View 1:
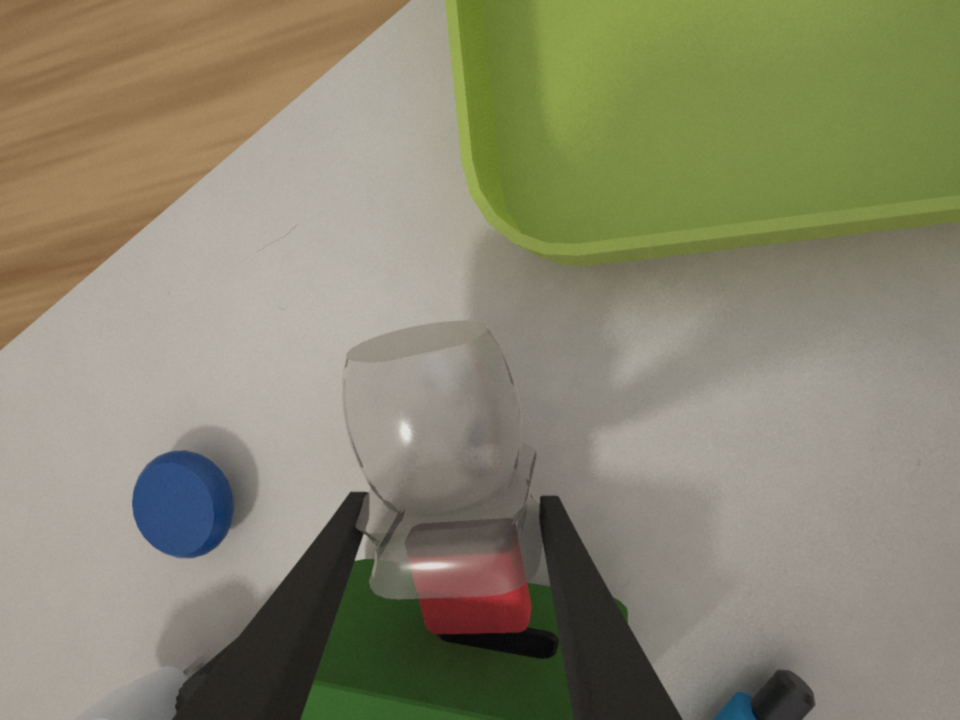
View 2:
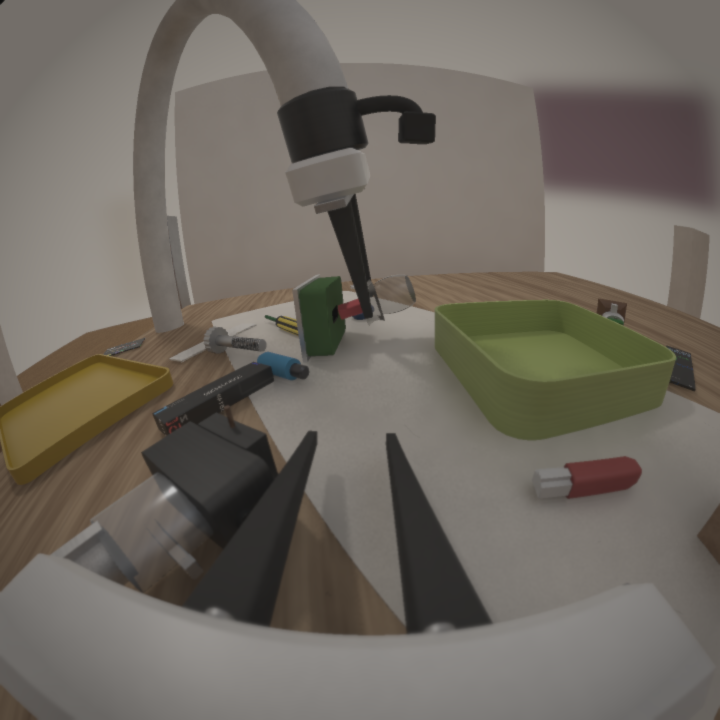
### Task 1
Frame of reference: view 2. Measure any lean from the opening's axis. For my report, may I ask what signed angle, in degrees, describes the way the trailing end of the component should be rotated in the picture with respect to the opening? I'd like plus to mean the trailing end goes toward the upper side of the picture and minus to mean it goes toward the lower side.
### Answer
-16°
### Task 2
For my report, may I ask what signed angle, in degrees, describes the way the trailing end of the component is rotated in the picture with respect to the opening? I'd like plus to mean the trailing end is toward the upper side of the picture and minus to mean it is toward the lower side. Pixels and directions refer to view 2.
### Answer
+16°
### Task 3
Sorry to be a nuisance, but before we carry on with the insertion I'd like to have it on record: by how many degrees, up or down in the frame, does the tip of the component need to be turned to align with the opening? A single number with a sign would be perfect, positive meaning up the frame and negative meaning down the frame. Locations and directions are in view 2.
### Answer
+16°
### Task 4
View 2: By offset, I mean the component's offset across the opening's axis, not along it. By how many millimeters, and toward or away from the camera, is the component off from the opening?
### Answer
4.5 mm away from the camera.
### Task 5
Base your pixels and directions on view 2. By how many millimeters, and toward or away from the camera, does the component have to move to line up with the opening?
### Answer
4.5 mm toward the camera.
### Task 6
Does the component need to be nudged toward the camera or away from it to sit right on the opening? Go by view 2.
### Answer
Toward it
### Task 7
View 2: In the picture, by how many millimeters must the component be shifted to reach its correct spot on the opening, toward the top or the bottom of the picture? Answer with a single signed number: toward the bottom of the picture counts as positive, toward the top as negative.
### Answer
+1.2 mm
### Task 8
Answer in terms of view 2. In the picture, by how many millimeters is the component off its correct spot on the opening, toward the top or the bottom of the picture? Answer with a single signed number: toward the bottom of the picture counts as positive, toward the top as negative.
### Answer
-1.2 mm
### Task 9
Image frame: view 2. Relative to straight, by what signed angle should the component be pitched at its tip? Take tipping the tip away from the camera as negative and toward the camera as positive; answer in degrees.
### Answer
-7°
